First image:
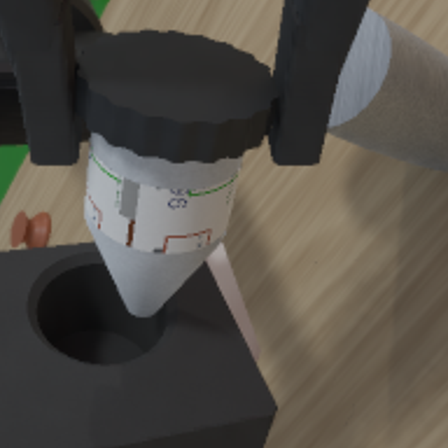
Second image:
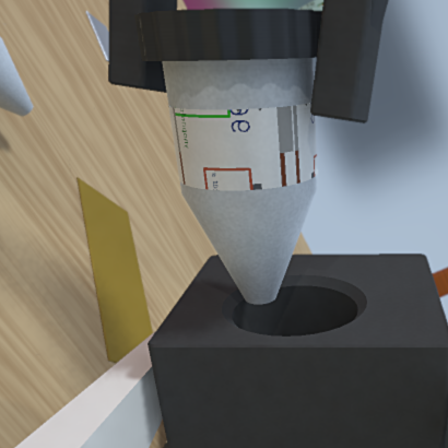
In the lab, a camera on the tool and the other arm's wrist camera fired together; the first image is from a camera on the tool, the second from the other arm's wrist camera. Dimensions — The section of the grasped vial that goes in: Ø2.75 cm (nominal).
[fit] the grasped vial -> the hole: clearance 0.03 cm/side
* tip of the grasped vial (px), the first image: x=142, y=304
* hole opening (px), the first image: x=103, y=303
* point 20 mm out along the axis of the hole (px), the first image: x=111, y=231
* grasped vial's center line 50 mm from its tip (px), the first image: x=173, y=100
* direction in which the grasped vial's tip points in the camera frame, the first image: [-0.12, 0.85, 0.52]
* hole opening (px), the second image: x=294, y=302
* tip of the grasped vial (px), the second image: x=260, y=297
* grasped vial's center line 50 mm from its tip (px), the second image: x=238, y=50
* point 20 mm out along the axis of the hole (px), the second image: x=289, y=213
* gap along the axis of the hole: 0.2 mm
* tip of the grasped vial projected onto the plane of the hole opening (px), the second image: x=260, y=298
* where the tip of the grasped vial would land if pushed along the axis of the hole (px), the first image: x=142, y=305

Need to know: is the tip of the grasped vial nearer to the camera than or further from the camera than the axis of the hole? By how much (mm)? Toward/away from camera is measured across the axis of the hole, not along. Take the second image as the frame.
further, 3.3 mm

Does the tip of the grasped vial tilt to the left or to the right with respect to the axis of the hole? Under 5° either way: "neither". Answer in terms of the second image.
neither
